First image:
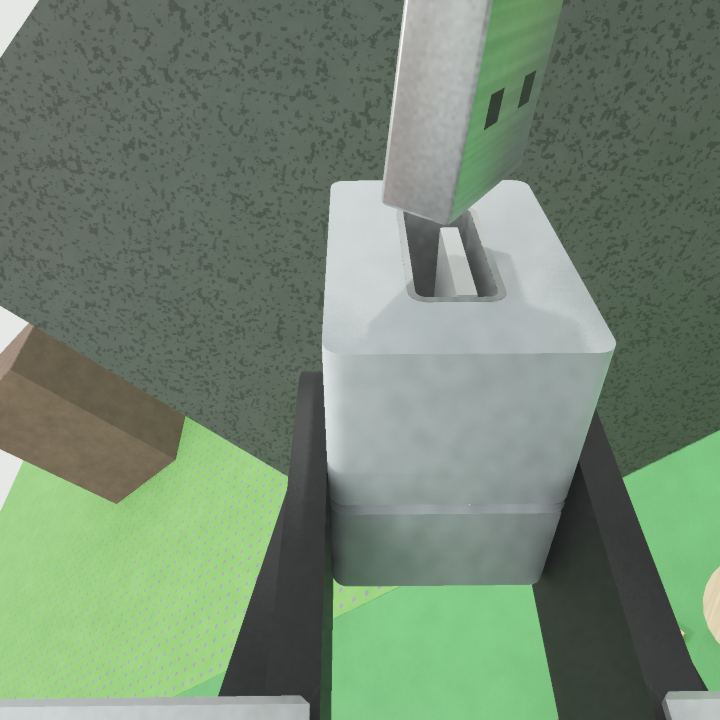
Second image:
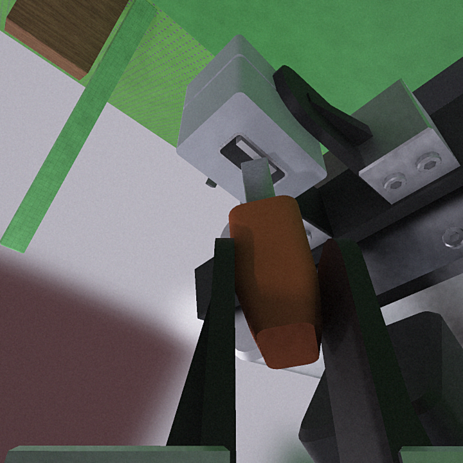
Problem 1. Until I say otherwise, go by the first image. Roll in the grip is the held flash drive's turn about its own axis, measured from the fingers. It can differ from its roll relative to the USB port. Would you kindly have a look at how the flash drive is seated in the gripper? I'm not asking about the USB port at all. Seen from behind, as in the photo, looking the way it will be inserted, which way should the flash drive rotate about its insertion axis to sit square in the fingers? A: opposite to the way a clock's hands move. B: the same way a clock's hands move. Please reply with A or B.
B

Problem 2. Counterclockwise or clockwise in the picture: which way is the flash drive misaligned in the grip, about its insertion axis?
counterclockwise

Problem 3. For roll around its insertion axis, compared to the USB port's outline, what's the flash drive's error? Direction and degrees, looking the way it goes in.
Clockwise 32°

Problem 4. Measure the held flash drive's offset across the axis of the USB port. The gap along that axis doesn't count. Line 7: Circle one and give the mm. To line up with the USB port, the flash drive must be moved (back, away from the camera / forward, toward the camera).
Back, away from the camera, 1.5 mm

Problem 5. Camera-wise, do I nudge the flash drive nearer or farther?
farther

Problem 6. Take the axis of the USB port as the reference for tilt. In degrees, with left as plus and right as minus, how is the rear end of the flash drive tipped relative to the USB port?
-5°

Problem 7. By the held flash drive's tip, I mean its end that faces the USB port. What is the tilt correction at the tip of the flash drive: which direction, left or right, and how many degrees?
Right, 5°
